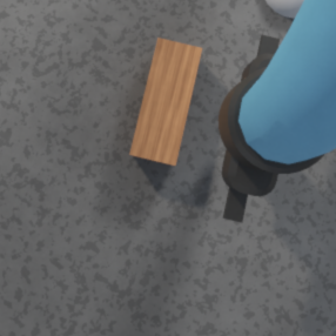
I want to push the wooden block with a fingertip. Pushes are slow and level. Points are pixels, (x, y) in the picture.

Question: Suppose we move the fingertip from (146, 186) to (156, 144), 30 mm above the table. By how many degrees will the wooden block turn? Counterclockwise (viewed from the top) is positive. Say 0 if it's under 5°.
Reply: 0

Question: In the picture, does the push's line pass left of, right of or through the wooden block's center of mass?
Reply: Through it

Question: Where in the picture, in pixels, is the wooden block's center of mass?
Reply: (165, 102)

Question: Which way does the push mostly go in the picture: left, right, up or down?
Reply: up
